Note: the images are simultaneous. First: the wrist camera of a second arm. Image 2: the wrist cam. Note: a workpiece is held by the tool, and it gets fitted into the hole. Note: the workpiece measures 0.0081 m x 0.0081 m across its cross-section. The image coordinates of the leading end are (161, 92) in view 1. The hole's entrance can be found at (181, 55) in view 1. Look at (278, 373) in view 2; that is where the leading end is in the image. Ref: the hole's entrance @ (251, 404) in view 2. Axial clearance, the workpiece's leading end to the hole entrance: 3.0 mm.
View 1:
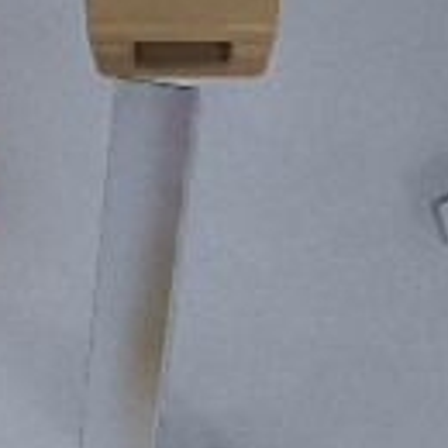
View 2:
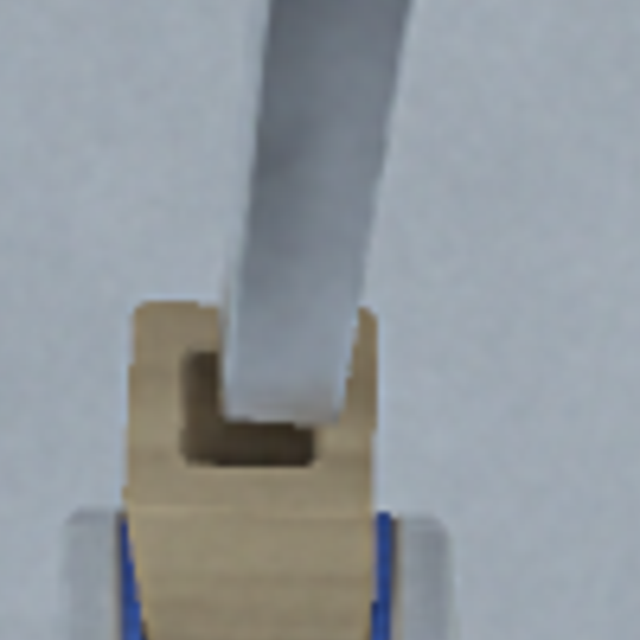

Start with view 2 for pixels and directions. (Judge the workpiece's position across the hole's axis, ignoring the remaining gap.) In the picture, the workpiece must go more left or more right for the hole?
More left

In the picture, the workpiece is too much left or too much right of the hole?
Too much right

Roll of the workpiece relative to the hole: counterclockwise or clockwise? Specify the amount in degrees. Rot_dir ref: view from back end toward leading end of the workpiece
counterclockwise, 3 degrees

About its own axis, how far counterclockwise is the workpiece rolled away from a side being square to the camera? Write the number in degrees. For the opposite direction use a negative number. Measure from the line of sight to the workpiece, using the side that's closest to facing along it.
8

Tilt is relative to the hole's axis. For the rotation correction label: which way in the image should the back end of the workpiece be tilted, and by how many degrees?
Left, 8°

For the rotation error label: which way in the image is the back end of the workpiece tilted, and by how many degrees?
Right, 8°
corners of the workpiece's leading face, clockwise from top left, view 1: (115, 75), (201, 88), (203, 107), (124, 95)
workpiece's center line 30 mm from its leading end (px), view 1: (124, 418)
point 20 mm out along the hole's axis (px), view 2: (234, 160)
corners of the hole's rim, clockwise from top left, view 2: (187, 346), (319, 349), (316, 464), (181, 460)
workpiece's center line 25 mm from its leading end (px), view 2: (323, 45)
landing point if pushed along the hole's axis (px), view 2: (279, 405)
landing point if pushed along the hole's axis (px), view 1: (161, 55)
